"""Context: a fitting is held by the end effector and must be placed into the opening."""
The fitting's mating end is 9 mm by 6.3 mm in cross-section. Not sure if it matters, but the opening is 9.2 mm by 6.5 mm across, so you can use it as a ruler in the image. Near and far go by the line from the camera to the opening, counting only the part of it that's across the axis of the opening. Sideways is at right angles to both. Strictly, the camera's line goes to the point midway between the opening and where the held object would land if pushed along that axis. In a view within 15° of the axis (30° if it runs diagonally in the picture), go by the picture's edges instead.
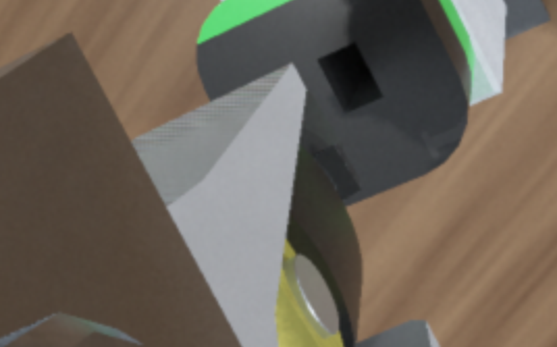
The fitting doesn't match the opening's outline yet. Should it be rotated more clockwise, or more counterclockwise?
It should be rotated more clockwise.
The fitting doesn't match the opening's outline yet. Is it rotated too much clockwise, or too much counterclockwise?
It's rotated too much counterclockwise.
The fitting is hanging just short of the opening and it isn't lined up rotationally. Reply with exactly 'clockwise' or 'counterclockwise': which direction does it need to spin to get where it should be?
clockwise
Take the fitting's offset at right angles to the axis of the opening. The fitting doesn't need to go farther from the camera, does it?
No, it doesn't.
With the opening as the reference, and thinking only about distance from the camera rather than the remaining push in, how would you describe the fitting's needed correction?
Closer to the camera
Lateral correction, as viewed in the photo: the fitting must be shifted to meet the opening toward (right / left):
Right
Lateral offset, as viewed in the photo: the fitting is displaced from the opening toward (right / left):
Left
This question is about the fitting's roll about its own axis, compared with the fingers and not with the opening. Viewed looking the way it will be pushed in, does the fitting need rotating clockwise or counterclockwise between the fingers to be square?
clockwise
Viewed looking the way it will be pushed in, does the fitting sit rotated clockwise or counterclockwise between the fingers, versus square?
counterclockwise
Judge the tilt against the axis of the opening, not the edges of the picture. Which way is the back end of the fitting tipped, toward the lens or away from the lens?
Toward the lens
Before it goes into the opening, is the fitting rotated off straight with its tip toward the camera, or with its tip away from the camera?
It's rotated with its tip away from the camera.
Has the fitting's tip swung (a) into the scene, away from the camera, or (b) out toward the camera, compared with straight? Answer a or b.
a
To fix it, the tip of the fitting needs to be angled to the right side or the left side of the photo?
It needs to be angled to the right side.
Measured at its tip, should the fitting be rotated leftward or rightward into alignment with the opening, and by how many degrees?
Rightward, 4°
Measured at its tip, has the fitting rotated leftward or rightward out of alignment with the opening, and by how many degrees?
Leftward, 4°
